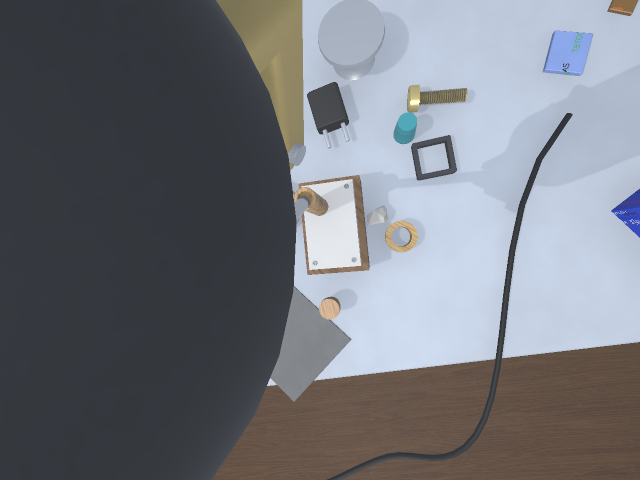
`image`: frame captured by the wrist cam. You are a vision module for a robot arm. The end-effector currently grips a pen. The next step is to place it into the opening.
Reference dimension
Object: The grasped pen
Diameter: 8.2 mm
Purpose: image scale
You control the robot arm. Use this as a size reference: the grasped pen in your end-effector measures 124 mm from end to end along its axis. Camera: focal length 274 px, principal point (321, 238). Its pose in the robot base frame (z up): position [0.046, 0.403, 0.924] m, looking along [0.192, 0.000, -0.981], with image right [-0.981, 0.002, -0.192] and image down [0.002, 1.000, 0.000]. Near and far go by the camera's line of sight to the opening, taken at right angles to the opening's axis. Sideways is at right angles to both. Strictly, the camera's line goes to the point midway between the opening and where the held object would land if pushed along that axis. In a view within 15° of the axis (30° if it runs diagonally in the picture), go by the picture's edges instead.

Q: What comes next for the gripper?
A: Tilt the pen's back end 9° toward the top of the picture and 13° away from the viewer, pivoting on its leading end. Shift the pen 3 mm toward the top of the picture and 2 mm away from the viewer. Then slide it straight in.

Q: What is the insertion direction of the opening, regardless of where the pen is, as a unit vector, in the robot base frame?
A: [0.00, 0.00, -1.00]

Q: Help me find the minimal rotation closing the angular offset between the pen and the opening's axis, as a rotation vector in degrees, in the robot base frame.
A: [14, 7, 0]

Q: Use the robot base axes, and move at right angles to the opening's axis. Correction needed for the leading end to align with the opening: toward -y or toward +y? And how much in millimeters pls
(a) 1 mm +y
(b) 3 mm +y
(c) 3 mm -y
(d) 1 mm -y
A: c

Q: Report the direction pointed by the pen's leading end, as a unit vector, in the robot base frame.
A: [0.12, -0.24, -0.96]

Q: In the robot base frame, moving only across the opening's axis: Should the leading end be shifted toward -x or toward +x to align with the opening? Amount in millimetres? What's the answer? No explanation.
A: 1 mm +x

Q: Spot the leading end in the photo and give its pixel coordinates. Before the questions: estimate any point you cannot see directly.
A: (304, 202)

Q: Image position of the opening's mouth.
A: (304, 198)

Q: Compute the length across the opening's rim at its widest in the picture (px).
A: 15

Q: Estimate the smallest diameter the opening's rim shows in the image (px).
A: 14

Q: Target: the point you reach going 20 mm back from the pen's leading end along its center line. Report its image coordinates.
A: (300, 206)

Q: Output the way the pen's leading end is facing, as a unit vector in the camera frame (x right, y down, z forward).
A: [0.06, -0.24, 0.97]

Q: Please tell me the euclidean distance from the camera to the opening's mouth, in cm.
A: 19.0 cm

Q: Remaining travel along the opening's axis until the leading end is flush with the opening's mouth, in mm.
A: 3 mm

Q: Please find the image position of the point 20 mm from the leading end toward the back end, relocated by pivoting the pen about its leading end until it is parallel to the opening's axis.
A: (295, 198)

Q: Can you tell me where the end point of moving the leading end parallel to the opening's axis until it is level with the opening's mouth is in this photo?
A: (305, 203)
